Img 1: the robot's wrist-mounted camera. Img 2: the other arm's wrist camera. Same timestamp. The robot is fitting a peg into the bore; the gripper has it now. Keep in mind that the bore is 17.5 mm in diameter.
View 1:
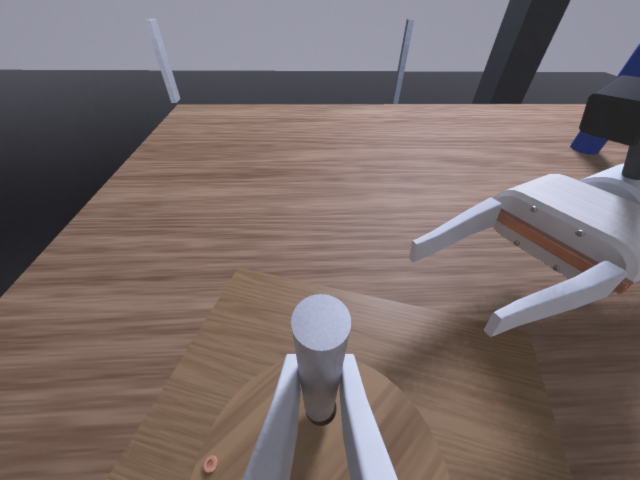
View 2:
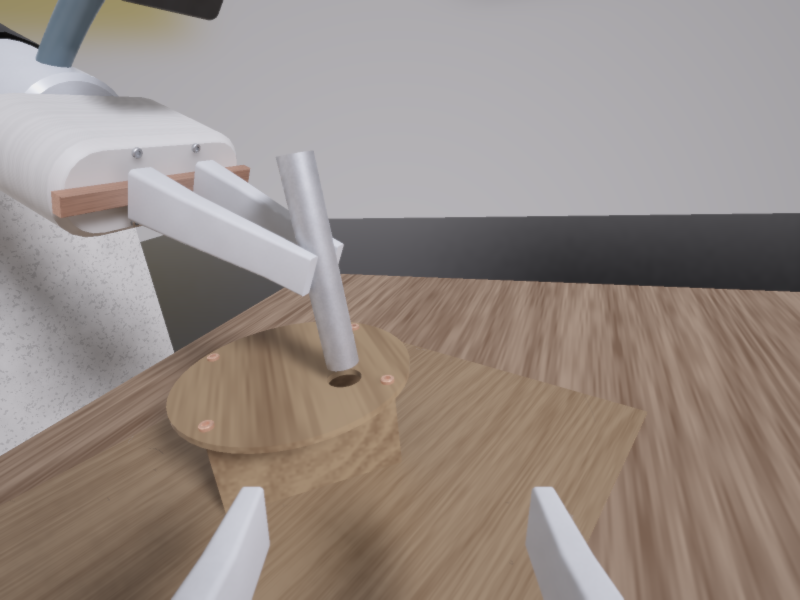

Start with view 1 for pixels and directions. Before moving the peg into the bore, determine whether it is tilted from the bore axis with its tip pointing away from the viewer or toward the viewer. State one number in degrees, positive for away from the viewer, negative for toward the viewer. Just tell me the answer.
+5
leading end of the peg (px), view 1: (319, 403)
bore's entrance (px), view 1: (320, 407)
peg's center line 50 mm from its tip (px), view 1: (319, 375)
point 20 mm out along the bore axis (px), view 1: (321, 395)
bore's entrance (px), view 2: (344, 377)
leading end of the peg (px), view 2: (342, 363)
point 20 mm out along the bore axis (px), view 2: (338, 342)
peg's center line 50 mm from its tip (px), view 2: (320, 266)
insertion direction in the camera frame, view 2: [0.09, 0.92, 0.37]
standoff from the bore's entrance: 7.8 mm
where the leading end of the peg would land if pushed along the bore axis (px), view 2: (344, 376)
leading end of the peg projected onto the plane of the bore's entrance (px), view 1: (319, 408)
